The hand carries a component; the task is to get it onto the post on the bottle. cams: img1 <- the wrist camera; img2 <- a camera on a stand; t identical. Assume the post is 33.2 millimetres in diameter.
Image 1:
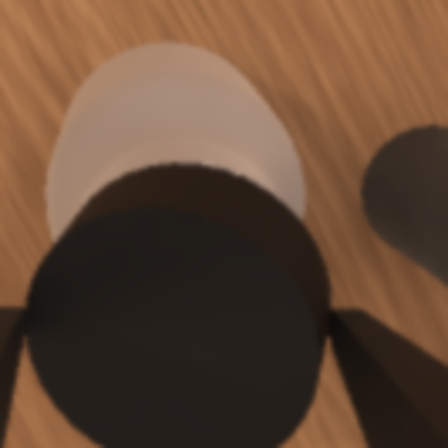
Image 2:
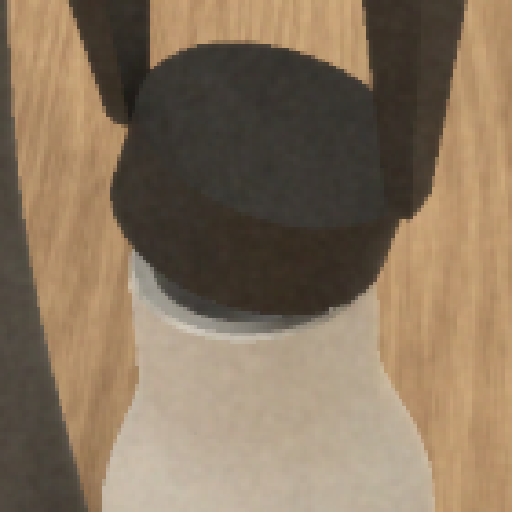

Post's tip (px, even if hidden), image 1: (187, 275)
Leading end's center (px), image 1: (191, 290)
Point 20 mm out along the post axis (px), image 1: (195, 325)
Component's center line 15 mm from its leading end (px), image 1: (166, 346)
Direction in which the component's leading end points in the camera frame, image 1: [0.30, -0.34, 0.89]
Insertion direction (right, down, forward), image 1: [0.04, -0.19, 0.98]
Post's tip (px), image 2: (252, 254)
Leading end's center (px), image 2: (249, 219)
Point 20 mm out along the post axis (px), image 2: (245, 137)
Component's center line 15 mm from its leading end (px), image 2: (279, 132)
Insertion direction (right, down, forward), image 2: [-0.01, 0.82, 0.57]
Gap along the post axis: 5.9 mm
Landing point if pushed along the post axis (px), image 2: (251, 252)
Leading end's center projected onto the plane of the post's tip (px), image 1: (189, 277)
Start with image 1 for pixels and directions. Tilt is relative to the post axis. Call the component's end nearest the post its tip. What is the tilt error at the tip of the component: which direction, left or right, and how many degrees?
Right, 17°
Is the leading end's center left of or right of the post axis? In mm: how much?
Right, 0.3 mm
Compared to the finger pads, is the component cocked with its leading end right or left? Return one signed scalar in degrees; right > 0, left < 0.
15
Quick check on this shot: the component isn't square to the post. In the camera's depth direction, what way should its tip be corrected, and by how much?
Away from the camera, 7°
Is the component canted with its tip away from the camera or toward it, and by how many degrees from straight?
Tip toward the camera, 7°
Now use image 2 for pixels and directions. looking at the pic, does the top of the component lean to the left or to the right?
right
